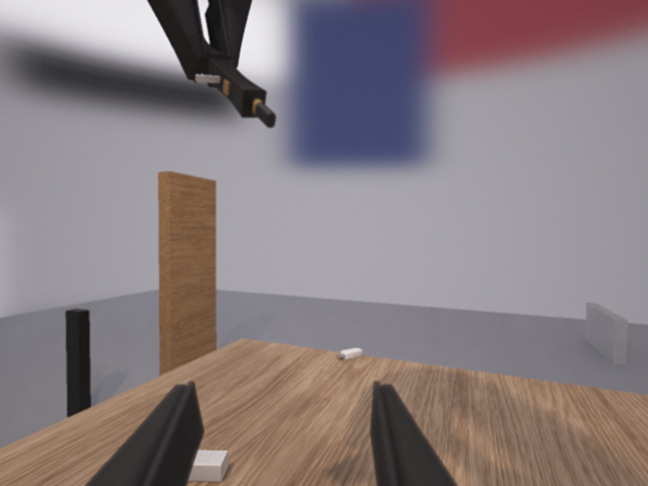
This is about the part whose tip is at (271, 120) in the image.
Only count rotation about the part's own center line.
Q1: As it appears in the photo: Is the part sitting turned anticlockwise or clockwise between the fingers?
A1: anticlockwise

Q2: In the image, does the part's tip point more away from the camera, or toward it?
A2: toward

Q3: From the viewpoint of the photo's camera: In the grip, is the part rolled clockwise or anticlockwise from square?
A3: anticlockwise
